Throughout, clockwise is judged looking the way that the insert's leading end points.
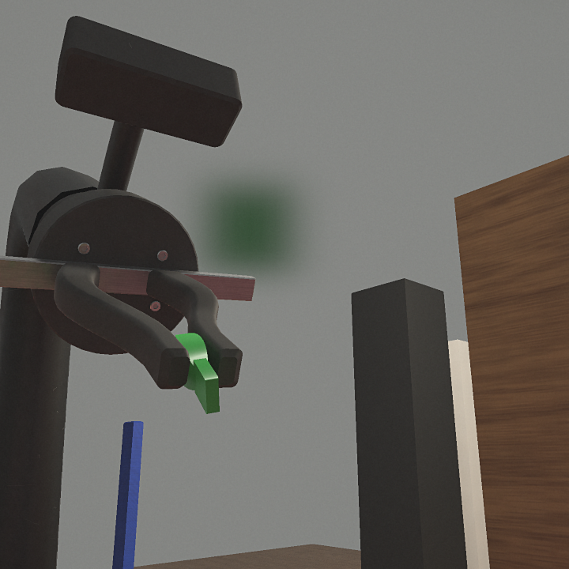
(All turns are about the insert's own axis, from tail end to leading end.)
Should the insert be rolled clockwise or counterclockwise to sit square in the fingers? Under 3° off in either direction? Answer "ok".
Counterclockwise
